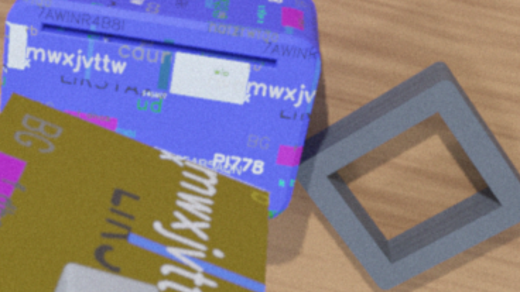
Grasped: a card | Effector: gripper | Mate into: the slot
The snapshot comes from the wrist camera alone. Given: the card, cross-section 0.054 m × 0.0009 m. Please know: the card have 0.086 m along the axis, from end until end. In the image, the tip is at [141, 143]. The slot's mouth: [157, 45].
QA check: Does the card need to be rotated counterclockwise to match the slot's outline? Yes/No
Yes
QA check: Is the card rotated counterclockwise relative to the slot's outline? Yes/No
No
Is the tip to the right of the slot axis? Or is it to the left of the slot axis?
right
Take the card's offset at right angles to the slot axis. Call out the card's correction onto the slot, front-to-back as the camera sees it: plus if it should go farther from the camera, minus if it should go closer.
-1.0 mm
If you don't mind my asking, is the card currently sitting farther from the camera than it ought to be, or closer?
farther
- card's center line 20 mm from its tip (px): [127, 189]
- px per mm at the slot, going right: 4.3
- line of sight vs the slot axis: 22°
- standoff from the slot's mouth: 48.9 mm
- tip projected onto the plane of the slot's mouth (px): [164, 51]
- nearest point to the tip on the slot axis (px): [133, 136]
